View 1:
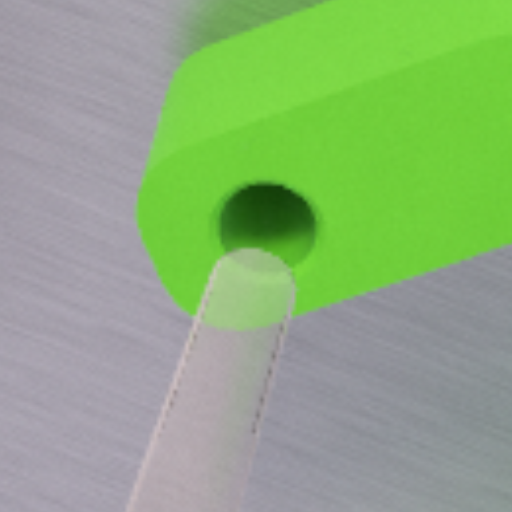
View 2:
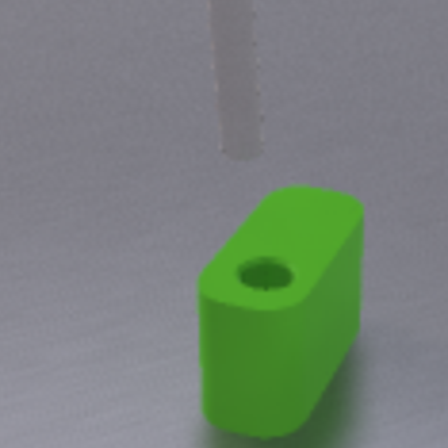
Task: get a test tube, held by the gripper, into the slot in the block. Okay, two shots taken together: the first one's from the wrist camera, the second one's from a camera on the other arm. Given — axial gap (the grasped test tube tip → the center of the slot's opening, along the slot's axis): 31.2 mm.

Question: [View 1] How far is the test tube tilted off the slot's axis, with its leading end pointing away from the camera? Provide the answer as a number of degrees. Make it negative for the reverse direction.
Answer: 0

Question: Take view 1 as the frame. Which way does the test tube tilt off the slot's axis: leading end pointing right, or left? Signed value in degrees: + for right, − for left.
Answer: 5

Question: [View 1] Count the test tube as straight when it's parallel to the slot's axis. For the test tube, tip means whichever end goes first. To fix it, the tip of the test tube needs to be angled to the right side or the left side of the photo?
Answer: It needs to be angled to the left side.

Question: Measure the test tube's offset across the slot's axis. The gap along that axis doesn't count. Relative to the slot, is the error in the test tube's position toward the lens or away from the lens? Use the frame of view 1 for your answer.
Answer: Toward the lens

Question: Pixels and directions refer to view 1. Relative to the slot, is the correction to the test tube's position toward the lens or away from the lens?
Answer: Away from the lens

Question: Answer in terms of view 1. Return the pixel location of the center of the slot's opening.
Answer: (266, 232)

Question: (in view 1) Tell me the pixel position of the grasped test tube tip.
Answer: (253, 283)

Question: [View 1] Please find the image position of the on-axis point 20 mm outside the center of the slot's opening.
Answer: (258, 302)

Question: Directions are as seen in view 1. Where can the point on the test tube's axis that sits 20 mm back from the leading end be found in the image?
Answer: (227, 367)

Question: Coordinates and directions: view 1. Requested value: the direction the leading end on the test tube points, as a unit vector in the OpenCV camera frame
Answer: [0.20, -0.31, 0.93]

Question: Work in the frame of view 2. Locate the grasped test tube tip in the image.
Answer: (242, 151)

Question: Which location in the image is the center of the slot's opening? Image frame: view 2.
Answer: (267, 273)

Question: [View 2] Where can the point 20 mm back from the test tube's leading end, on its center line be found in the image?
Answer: (236, 78)

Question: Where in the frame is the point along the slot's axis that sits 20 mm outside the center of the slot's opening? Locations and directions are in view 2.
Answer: (267, 203)

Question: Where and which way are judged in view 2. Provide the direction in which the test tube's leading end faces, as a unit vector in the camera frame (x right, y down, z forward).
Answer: [-0.02, 0.84, 0.54]

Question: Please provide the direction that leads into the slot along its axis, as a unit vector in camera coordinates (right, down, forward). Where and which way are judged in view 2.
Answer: [-0.07, 0.87, 0.48]

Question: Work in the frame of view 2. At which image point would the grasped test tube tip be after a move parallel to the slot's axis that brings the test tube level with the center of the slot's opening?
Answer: (244, 260)

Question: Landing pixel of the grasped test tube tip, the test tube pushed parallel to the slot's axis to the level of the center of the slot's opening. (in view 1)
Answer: (268, 176)
